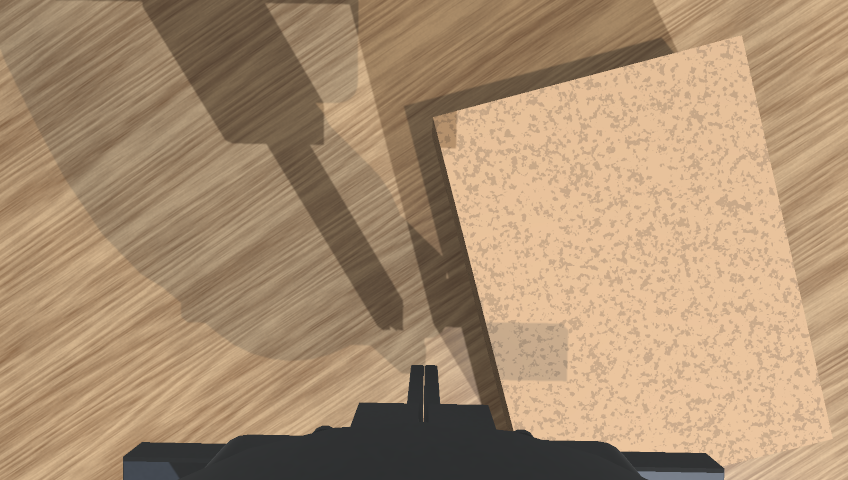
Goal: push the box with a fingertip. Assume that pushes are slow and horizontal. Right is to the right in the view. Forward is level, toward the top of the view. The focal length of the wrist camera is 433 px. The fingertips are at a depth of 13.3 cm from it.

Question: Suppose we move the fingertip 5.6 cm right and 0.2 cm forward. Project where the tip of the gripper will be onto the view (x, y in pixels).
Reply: [606, 373]

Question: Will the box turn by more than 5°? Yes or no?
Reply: Yes
